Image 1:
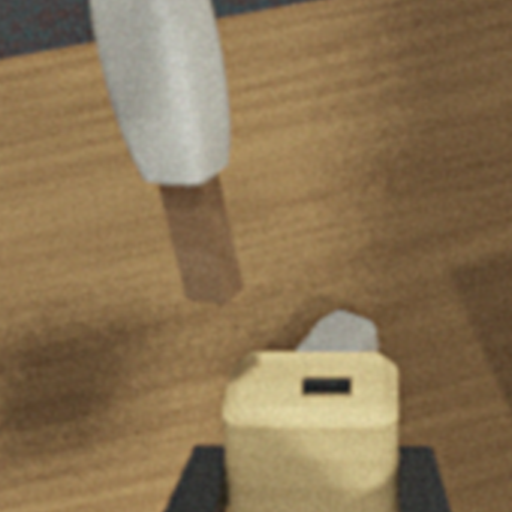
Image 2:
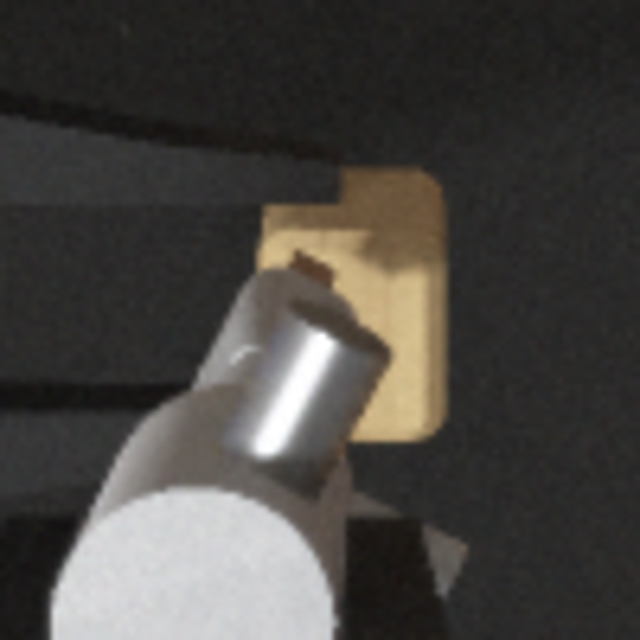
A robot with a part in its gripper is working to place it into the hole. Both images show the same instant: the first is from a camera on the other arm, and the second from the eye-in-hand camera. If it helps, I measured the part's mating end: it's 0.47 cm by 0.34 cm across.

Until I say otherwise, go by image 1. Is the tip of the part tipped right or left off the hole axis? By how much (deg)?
right, 9°
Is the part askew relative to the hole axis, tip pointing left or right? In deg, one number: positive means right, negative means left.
+9
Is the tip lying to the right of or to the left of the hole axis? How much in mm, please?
left, 11 mm
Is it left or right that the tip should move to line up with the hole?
right
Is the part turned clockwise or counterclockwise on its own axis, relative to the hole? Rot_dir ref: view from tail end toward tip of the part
clockwise
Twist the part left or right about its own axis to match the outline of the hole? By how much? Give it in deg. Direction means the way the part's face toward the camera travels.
right, 27°
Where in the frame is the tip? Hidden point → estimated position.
(215, 294)
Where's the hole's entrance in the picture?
(326, 386)
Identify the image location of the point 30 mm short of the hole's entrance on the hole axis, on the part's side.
(320, 104)
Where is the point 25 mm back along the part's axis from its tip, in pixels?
(159, 50)
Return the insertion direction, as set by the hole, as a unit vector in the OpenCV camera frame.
[-0.01, 0.97, 0.25]
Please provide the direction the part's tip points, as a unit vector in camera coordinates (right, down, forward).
[0.14, 0.95, 0.28]
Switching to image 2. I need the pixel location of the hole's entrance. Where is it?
(332, 362)
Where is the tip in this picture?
(301, 286)
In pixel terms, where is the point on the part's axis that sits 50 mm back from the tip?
(241, 473)
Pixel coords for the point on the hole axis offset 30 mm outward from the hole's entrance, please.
(321, 533)
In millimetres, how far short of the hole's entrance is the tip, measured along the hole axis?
11 mm
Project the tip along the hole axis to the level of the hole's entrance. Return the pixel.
(306, 233)
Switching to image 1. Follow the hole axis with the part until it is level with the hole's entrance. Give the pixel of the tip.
(221, 393)
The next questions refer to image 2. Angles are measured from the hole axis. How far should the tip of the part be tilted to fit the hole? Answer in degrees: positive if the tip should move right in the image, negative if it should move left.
-2°
